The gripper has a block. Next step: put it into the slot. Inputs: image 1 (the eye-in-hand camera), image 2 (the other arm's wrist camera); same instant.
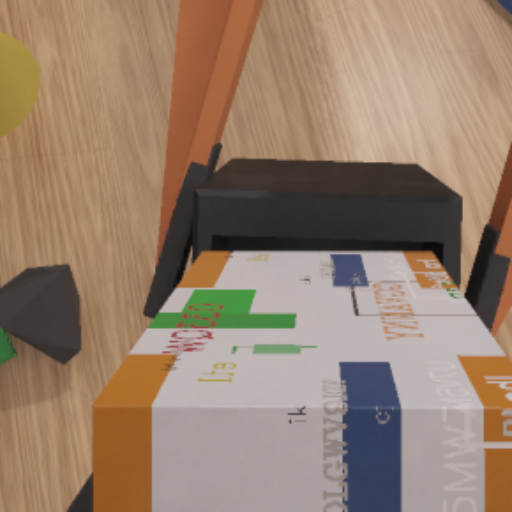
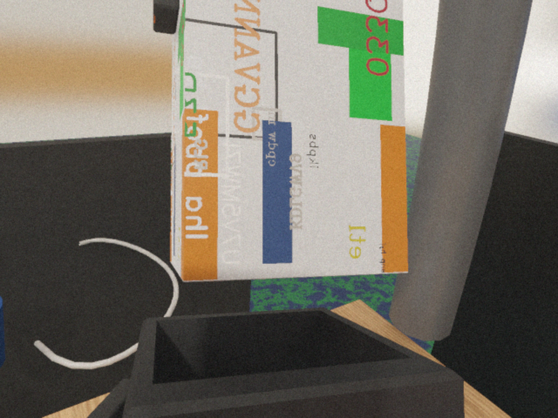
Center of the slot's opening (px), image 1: (324, 354)
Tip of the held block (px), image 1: (317, 366)
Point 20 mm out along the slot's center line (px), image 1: (324, 388)
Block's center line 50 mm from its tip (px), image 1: (317, 493)
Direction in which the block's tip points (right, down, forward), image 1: [0.02, 0.00, 1.00]
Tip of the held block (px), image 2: (271, 266)
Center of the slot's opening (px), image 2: (262, 335)
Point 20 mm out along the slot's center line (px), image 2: (262, 251)
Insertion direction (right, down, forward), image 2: [0.00, 1.00, -0.05]
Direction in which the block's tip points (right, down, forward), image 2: [0.00, 1.00, -0.05]
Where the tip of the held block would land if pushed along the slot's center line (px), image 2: (271, 338)
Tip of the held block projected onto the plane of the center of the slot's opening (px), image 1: (317, 339)

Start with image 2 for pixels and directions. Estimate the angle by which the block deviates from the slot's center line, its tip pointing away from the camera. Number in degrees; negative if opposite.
0

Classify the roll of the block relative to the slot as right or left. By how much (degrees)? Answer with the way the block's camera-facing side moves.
Right, 2°

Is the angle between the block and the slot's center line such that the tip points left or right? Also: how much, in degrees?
0°

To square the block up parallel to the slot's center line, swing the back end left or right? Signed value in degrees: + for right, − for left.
0

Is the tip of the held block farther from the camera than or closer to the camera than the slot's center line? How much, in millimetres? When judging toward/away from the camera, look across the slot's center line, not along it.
Closer, 2.6 mm

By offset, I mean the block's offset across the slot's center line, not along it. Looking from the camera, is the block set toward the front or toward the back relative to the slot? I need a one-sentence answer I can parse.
It is set toward the front.
